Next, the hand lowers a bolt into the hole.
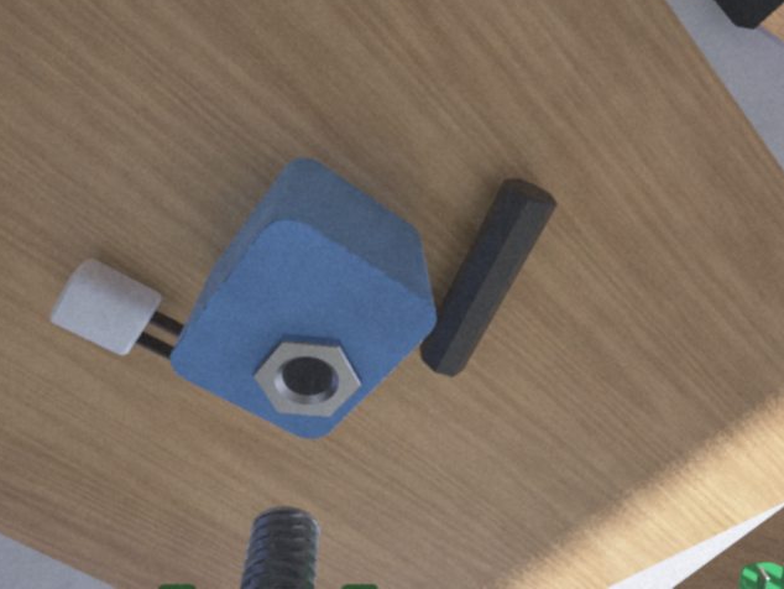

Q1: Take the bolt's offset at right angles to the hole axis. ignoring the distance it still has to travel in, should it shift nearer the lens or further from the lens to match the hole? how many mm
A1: further from the lens, 2.0 mm
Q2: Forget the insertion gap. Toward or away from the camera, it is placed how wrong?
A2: Too much toward the camera
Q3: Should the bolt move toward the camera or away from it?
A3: away
